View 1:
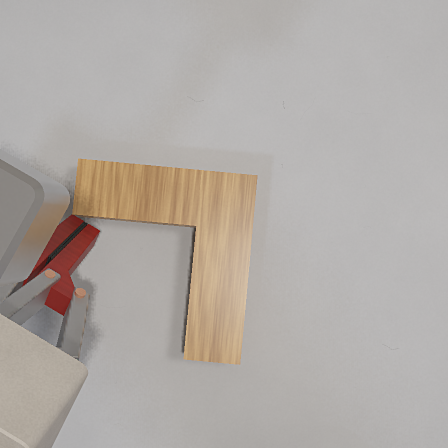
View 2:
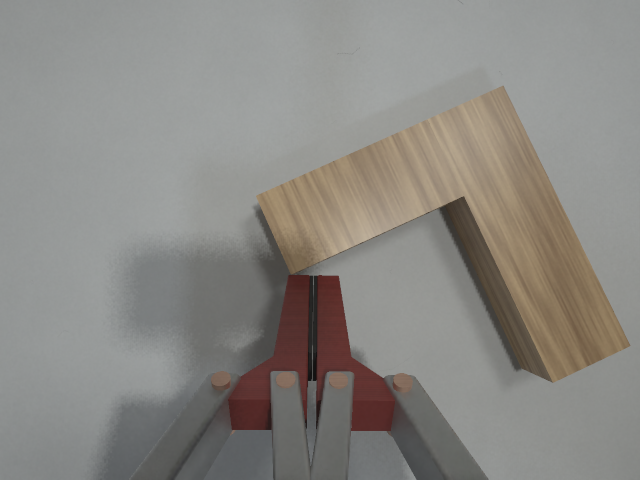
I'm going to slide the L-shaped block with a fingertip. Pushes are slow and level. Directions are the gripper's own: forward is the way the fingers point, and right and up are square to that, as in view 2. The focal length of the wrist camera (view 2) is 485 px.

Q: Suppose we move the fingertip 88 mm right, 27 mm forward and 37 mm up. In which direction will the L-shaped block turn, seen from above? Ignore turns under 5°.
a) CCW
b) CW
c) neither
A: c

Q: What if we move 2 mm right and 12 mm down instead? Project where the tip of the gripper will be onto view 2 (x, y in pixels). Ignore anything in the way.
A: [318, 316]

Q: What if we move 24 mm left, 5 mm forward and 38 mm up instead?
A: [230, 172]
